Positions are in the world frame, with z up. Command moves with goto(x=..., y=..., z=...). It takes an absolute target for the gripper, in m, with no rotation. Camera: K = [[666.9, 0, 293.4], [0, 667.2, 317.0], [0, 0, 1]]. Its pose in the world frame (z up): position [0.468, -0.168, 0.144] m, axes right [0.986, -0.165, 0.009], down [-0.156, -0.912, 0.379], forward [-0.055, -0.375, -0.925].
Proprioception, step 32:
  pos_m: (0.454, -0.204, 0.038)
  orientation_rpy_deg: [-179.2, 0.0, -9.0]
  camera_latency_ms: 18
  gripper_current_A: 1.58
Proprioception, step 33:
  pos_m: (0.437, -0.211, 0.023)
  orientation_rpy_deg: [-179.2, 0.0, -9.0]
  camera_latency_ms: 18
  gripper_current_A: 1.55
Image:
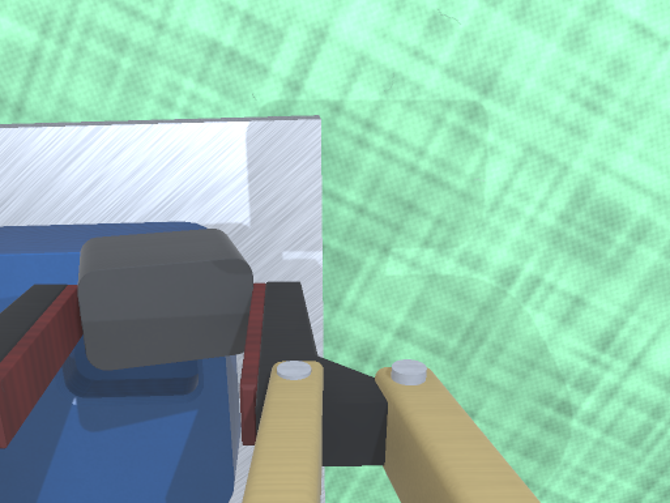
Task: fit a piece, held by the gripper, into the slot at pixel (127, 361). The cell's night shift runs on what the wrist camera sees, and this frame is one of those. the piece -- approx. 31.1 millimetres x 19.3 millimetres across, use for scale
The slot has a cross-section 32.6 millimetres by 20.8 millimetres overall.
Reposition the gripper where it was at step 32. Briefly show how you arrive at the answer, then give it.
Now at (0.437, -0.211, 0.023)
Move by (0.017, 0.007, 0.015)
x: 0.437 + 0.017 = 0.454
y: -0.211 + 0.007 = -0.204
z: 0.023 + 0.015 = 0.038
Answer: goto(x=0.454, y=-0.204, z=0.038)
